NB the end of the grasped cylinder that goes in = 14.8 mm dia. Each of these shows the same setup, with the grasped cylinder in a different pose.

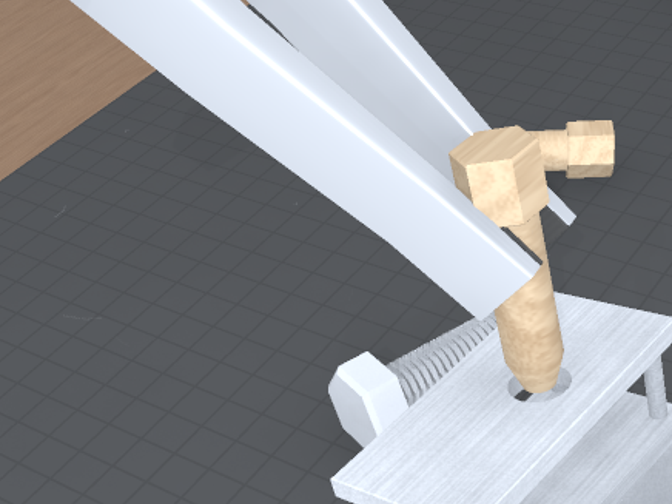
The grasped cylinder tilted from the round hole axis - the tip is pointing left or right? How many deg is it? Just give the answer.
0°

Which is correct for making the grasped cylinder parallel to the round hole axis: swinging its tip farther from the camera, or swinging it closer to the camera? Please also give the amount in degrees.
0°

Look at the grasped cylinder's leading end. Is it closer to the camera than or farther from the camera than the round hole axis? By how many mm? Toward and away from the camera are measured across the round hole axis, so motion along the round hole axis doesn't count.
Closer, 0.6 mm
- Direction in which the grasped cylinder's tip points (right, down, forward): [0.25, 0.80, 0.55]
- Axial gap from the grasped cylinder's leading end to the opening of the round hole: 0.5 mm

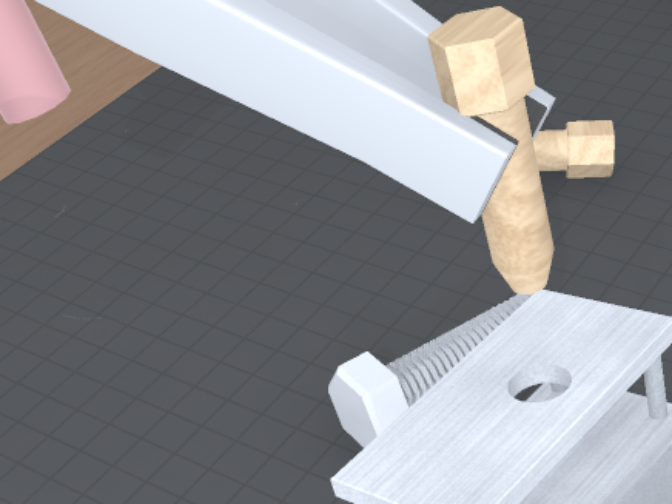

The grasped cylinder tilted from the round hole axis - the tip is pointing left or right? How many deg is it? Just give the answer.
Right, 1°

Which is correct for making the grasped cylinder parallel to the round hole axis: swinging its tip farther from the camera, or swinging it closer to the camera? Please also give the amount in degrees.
Closer, 2°

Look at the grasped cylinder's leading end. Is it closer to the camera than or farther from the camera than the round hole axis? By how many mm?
Farther, 1.8 mm
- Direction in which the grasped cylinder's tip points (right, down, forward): [0.27, 0.77, 0.58]
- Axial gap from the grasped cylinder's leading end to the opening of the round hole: 28.0 mm

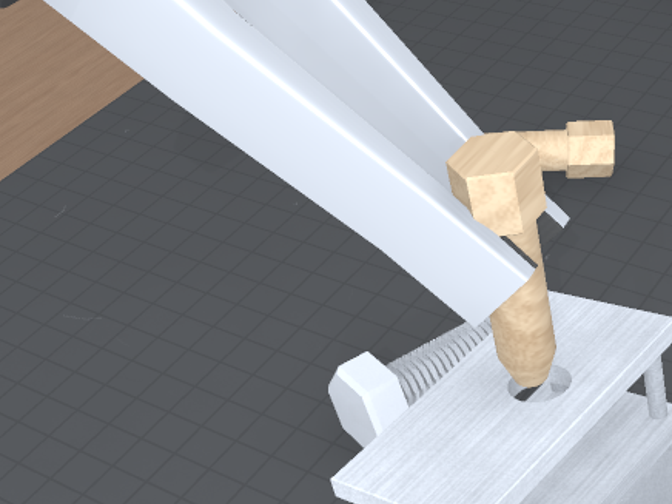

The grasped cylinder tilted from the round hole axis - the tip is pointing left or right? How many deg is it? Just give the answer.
Left, 1°

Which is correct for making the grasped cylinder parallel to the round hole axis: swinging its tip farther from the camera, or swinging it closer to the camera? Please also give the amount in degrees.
Closer, 6°

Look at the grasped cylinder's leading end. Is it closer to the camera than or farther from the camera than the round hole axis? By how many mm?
Farther, 2.6 mm
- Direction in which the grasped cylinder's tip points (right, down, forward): [0.24, 0.73, 0.64]
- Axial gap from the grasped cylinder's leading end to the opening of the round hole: 0.9 mm
